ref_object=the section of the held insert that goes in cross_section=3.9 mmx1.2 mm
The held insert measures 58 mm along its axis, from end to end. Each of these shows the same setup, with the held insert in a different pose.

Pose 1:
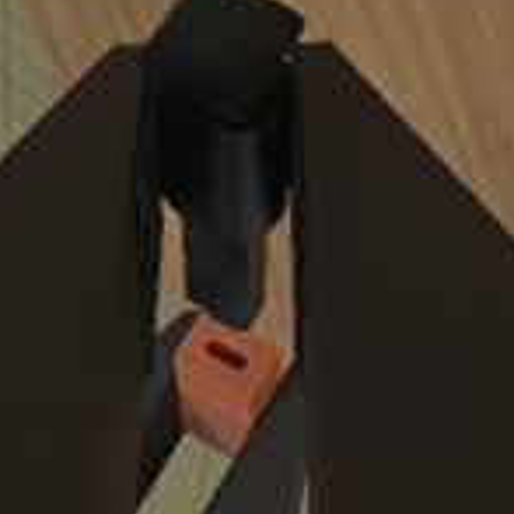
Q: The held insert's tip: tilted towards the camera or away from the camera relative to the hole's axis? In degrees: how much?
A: 1° towards
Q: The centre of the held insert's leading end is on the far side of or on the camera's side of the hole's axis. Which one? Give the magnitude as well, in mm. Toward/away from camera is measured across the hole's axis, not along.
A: 0.2 mm to the camera's side
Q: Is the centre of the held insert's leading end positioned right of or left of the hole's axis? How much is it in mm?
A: 0.1 mm left
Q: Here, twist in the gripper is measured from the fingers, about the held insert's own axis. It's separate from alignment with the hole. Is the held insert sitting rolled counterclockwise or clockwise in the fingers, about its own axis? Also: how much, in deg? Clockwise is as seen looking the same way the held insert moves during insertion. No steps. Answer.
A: 31° clockwise
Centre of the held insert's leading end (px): (225, 320)
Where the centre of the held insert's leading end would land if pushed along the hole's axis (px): (227, 355)
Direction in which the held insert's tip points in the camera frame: [-0.01, 0.49, 0.87]

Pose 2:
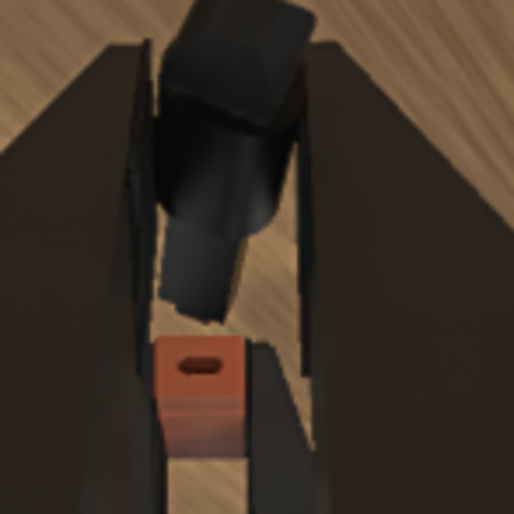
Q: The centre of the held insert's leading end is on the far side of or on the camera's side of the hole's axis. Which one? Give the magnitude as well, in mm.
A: 0.0 mm
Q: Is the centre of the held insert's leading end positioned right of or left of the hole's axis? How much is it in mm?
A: 0.0 mm
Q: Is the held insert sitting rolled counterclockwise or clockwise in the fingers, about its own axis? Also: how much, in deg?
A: 23° clockwise
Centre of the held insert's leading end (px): (194, 314)
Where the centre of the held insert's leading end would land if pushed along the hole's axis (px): (199, 364)
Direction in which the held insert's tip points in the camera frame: [-0.08, 0.47, 0.88]

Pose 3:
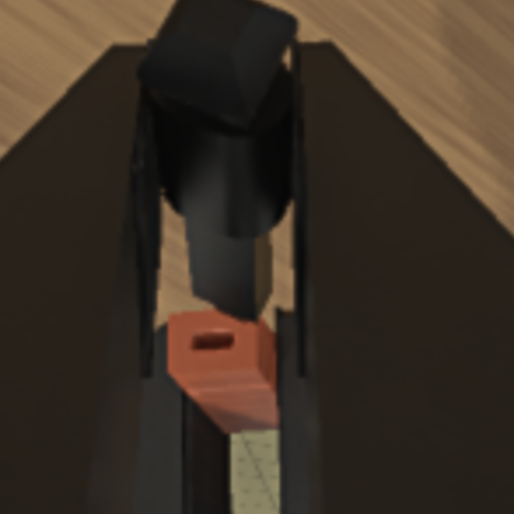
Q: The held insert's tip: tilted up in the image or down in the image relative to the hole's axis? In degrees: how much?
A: 2° down
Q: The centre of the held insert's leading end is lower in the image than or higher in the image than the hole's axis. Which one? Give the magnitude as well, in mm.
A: 0.7 mm higher
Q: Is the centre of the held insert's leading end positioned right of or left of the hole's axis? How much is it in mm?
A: 3.4 mm right
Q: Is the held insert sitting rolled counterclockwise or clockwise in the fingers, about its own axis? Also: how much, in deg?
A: 26° clockwise
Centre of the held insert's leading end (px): (233, 312)
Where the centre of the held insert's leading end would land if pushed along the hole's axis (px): (246, 330)
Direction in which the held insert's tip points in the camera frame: [0.01, 0.47, 0.88]

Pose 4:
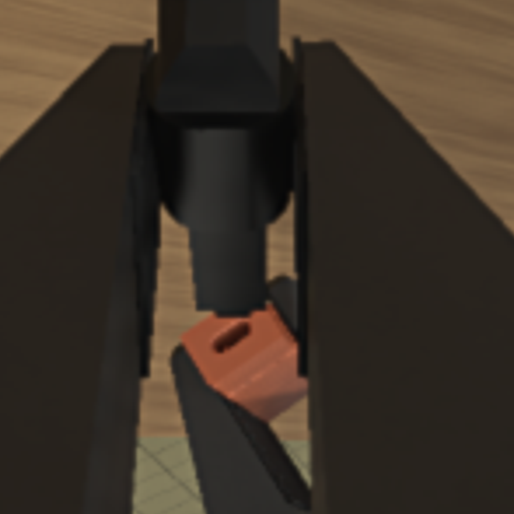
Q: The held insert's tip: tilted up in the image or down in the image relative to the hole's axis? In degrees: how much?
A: 8° down
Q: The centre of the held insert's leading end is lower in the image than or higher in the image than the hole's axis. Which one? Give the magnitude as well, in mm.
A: 0.4 mm lower
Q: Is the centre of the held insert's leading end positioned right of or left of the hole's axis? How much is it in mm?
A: 3.5 mm right
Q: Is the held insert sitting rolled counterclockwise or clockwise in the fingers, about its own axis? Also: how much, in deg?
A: 0°
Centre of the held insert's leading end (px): (233, 312)
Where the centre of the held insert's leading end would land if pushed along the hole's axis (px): (264, 338)
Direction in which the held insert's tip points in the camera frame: [0.01, 0.47, 0.88]

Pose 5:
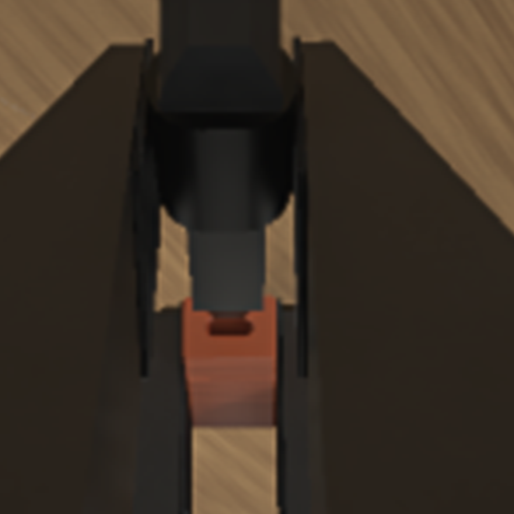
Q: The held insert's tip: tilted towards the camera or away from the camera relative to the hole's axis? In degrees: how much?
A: 0°
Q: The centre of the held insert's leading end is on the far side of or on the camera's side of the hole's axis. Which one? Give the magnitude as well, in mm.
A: 0.1 mm to the camera's side
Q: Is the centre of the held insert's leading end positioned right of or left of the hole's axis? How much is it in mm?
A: 0.0 mm
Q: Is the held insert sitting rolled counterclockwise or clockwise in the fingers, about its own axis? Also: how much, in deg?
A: 0°
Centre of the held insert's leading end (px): (229, 312)
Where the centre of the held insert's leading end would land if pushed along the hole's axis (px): (229, 327)
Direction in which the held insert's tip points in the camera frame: [0.00, 0.47, 0.88]

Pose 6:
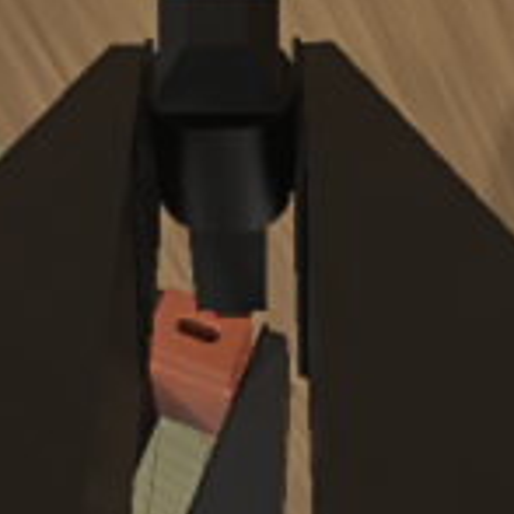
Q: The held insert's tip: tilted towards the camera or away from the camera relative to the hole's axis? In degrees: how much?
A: 0°
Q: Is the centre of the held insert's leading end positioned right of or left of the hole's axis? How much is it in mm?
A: 3.5 mm right
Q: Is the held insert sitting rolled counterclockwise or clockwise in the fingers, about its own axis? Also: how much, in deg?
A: 0°
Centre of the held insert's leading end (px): (233, 312)
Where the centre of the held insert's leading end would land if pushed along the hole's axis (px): (233, 328)
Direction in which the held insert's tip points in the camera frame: [0.01, 0.47, 0.88]

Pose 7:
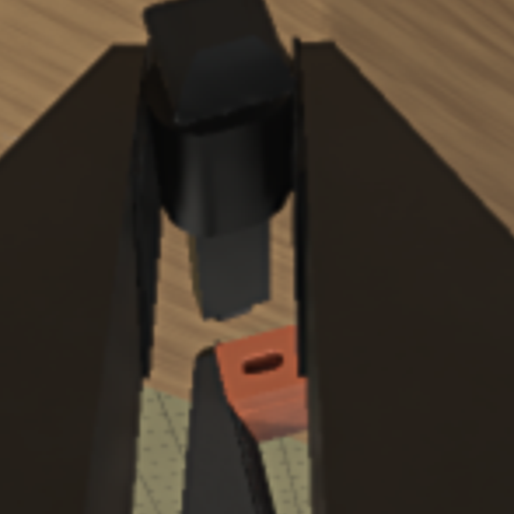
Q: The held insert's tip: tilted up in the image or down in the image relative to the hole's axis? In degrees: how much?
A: 6° down
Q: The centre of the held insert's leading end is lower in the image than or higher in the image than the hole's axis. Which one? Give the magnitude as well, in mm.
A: 0.0 mm
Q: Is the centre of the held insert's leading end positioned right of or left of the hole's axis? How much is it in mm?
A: 0.1 mm left
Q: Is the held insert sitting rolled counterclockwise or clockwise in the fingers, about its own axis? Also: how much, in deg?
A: 18° counterclockwise
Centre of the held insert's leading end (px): (233, 312)
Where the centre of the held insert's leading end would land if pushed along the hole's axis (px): (261, 363)
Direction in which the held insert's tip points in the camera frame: [0.01, 0.47, 0.88]

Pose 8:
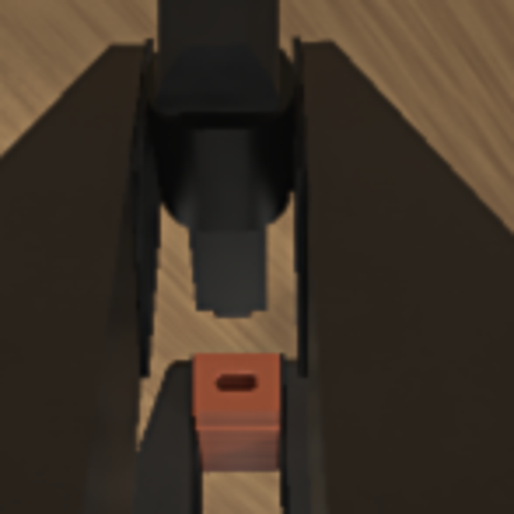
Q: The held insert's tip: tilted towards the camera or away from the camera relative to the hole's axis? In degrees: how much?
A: 0°
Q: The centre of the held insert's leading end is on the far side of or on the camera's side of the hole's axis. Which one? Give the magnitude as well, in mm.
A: 0.0 mm
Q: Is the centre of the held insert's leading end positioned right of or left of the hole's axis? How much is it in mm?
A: 0.0 mm
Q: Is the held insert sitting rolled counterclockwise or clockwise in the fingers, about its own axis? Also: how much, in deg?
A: 0°
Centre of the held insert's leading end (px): (233, 312)
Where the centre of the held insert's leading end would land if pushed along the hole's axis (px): (236, 381)
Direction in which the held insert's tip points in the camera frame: [0.01, 0.47, 0.88]
